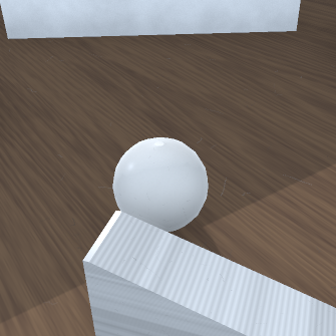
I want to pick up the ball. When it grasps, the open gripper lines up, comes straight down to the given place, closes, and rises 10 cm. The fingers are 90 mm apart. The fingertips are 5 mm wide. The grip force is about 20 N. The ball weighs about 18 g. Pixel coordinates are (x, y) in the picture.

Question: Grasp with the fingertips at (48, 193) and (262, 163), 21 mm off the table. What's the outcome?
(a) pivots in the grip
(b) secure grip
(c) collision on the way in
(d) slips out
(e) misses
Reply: b
